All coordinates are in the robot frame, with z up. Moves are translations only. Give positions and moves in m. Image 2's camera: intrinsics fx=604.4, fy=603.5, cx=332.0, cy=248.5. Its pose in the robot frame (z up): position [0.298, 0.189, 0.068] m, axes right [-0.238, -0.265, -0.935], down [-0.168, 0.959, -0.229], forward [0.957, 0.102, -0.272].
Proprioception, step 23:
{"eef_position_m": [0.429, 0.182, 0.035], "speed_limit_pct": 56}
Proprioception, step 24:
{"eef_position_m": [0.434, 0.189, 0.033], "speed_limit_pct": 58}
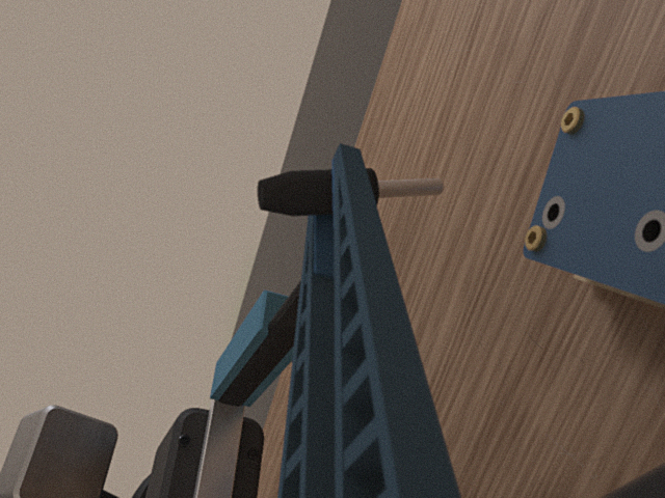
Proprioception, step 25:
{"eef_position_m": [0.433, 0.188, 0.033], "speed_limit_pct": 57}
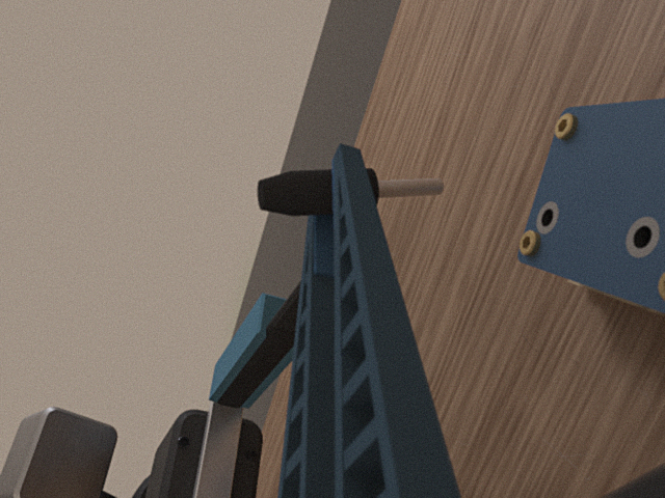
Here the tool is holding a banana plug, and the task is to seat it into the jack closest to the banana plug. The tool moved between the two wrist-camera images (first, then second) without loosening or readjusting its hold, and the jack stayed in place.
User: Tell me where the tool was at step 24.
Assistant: [0.434, 0.189, 0.033]
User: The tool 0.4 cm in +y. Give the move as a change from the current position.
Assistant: [0.000, 0.004, 0.000]
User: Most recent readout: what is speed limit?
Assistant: 57%
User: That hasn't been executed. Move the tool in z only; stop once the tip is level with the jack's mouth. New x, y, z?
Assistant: [0.433, 0.188, 0.002]
